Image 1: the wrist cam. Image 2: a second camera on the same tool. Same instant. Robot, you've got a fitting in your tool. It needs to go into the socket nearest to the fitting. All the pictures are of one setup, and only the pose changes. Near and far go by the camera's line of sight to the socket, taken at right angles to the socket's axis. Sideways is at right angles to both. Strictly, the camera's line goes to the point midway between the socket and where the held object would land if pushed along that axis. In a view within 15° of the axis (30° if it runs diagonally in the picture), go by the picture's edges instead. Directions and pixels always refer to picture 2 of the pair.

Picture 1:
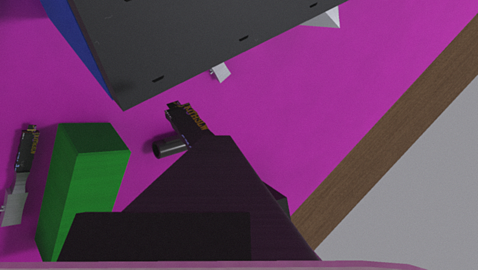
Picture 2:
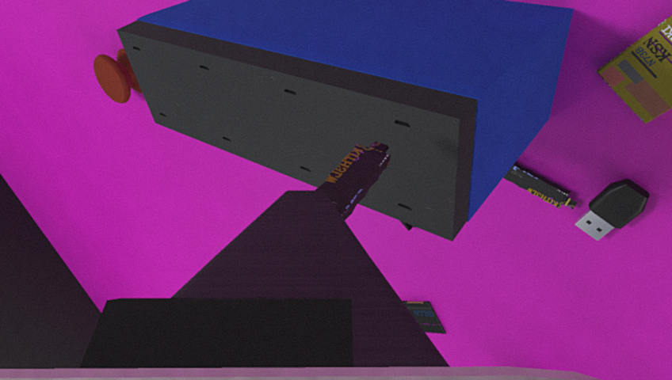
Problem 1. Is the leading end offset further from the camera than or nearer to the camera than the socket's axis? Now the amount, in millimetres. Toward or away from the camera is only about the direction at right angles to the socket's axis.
nearer, 3.2 mm
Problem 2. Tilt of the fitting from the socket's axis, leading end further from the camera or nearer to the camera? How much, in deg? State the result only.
further, 5 degrees
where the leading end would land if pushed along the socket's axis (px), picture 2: (408, 117)

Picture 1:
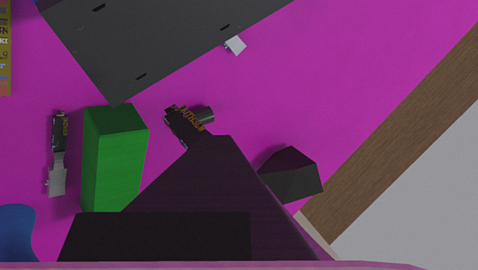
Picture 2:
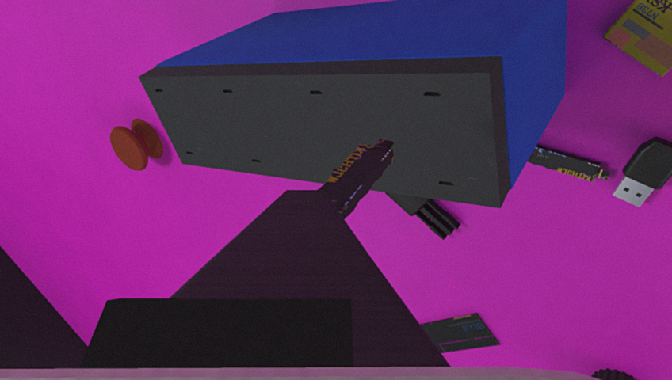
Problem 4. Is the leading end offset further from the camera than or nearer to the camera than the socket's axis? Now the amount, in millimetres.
further, 1.1 mm
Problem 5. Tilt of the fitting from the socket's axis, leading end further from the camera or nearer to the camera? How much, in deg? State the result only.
nearer, 2 degrees
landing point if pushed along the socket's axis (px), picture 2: (426, 93)
